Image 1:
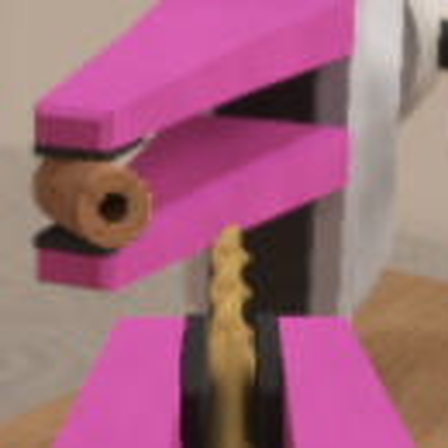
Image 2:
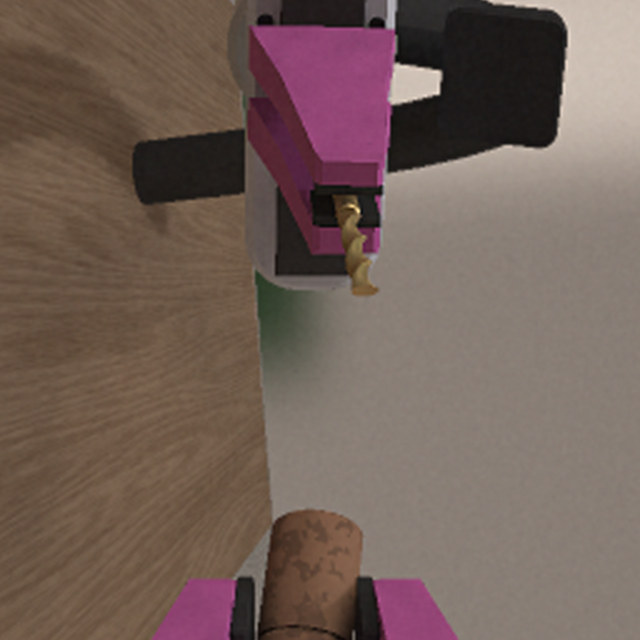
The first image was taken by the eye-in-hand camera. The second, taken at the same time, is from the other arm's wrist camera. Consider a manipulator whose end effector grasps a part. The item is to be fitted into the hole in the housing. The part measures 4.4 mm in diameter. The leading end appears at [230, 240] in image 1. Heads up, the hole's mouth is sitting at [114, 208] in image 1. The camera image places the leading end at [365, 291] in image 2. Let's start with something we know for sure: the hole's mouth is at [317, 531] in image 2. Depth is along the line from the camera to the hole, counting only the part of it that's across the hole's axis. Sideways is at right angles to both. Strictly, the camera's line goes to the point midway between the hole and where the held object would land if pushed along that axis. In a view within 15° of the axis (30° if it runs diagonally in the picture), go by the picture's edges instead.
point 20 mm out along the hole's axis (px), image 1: [162, 232]
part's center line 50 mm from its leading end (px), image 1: [232, 432]
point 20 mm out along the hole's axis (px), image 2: [331, 408]
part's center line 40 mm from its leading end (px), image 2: [346, 205]
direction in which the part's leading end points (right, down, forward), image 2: [0.04, 0.53, -0.85]
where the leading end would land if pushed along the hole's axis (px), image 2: [341, 532]
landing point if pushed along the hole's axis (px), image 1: [114, 188]
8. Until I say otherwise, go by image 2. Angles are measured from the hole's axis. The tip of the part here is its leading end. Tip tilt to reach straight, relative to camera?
24° away from the camera.
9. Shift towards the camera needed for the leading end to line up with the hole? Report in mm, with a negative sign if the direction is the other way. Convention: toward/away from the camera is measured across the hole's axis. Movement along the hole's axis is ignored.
-0.2
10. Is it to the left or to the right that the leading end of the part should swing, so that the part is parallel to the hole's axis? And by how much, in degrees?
left, 7°
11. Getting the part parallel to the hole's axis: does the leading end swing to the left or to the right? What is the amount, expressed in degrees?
left, 7°
